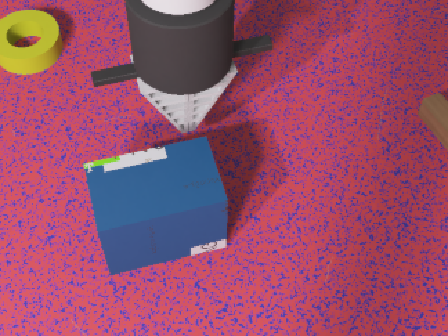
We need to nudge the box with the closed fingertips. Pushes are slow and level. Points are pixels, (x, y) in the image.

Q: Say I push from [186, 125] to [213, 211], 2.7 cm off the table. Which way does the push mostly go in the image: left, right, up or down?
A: down

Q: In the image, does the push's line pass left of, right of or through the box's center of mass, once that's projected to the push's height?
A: Right of it

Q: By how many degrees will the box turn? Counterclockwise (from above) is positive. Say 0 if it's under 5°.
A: -44
